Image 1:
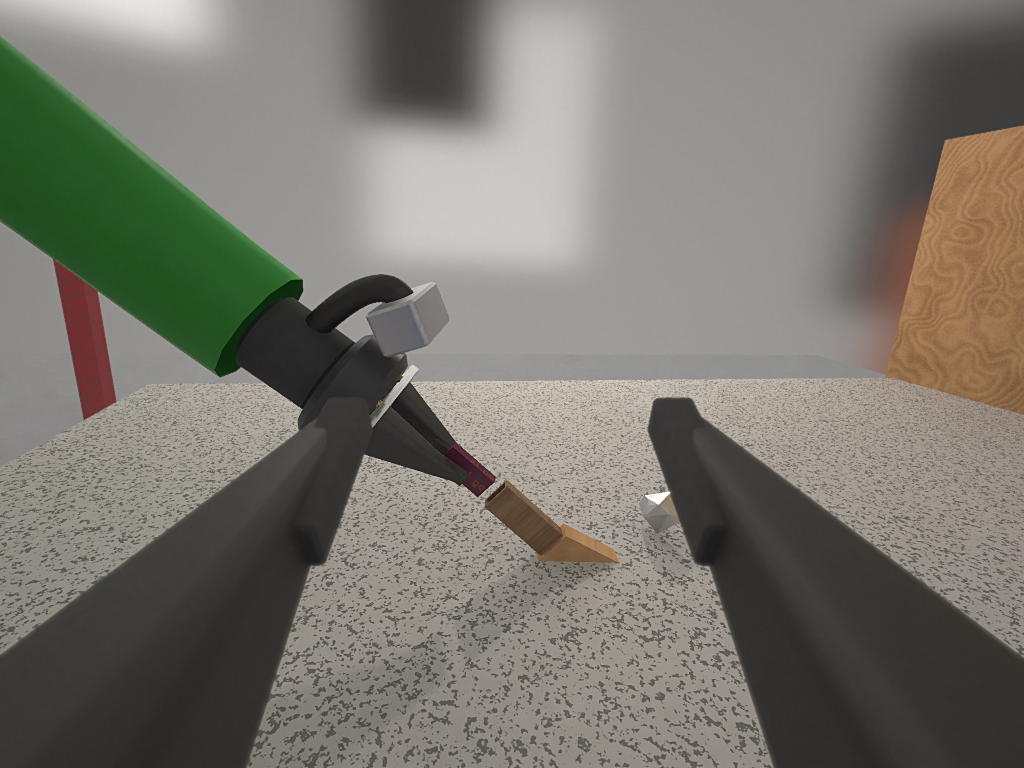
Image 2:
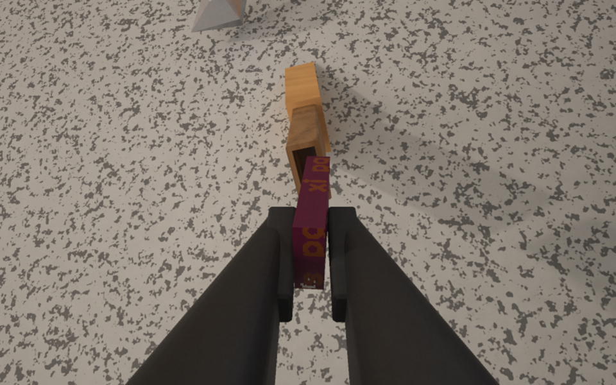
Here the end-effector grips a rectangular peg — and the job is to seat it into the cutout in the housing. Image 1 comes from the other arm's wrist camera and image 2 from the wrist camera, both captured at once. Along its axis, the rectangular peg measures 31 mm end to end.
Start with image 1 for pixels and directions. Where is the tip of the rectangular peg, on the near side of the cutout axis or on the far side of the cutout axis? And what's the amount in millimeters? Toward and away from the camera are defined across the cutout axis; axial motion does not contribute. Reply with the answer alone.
Near side, 2 mm

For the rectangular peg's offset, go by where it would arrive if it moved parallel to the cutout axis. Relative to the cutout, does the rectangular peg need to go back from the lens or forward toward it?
Back from the lens, 2 mm.

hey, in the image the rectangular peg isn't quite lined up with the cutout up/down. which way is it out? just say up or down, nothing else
down

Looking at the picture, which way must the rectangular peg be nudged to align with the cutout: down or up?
Up

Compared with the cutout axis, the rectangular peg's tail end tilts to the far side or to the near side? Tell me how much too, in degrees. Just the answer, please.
Far side, 6°

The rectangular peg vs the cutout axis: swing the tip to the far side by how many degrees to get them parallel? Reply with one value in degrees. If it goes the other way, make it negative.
+6

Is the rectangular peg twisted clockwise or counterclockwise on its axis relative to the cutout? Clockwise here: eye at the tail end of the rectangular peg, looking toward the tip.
Clockwise

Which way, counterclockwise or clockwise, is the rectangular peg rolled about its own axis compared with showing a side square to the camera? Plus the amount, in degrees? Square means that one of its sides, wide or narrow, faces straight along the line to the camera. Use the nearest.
Clockwise, 33°

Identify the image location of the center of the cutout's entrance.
(495, 493)

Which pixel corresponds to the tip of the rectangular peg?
(487, 487)

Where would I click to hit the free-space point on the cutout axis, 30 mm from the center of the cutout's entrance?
(458, 460)

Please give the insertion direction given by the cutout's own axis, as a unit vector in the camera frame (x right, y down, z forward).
[0.71, 0.67, 0.21]

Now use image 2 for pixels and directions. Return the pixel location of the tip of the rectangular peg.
(318, 182)

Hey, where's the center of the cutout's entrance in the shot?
(309, 173)

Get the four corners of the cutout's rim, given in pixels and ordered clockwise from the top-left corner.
(291, 150), (314, 146), (325, 195), (304, 199)

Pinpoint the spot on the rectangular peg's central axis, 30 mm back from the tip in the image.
(309, 255)

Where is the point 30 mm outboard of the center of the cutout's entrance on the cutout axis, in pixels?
(309, 230)

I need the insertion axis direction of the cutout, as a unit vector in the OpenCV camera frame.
[-0.01, -0.45, 0.89]

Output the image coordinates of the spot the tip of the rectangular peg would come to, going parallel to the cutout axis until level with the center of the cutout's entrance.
(317, 171)

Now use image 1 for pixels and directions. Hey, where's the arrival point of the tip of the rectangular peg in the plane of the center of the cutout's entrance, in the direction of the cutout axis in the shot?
(495, 495)
